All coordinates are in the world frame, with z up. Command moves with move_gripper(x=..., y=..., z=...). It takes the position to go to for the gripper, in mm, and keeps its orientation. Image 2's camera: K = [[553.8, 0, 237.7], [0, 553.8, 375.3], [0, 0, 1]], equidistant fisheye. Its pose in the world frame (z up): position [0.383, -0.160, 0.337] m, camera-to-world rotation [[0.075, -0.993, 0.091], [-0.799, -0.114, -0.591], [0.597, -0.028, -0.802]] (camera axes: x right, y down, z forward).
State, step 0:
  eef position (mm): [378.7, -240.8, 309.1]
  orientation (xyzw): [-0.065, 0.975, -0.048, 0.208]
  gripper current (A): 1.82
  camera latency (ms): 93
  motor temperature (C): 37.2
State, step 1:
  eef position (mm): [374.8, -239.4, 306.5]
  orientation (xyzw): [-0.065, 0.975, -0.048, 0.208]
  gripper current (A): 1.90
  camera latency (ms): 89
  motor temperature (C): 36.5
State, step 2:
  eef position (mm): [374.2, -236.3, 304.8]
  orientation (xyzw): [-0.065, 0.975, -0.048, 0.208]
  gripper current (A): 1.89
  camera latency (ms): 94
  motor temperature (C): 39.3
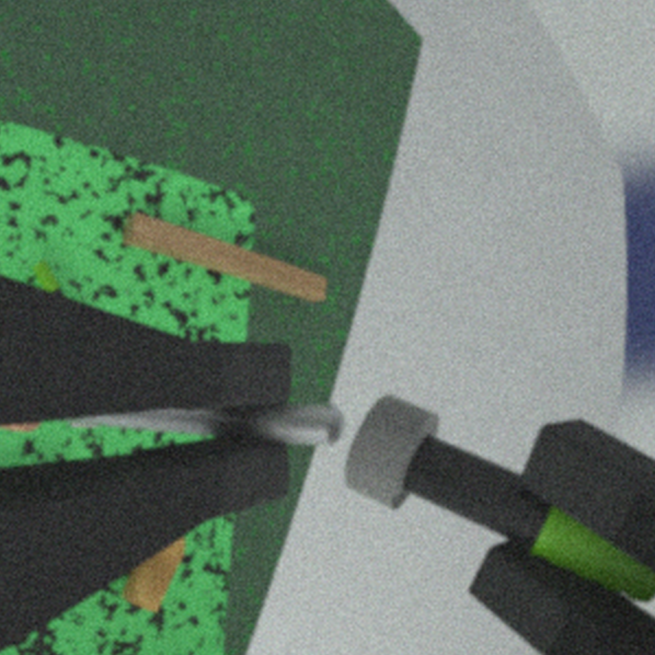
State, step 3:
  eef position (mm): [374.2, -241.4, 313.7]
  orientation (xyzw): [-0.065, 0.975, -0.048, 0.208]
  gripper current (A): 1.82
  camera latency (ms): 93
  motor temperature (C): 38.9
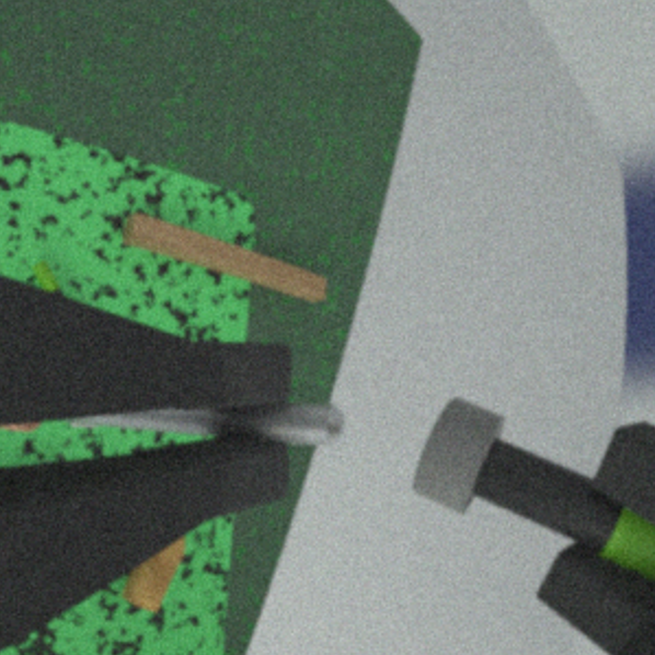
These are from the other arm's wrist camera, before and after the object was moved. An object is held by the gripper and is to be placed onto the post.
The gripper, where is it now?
[374.2, -241.4, 313.7]

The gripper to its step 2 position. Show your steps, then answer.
Now at [374.2, -241.4, 313.7]
Move by [0.0, 5.1, -8.9]
x: 374.2 + 0.0 = 374.2
y: -241.4 + 5.1 = -236.3
z: 313.7 - 8.9 = 304.8
So: move_gripper(x=374.2, y=-236.3, z=304.8)

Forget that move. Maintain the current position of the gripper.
move_gripper(x=374.2, y=-241.4, z=313.7)

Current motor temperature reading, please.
38.9 C
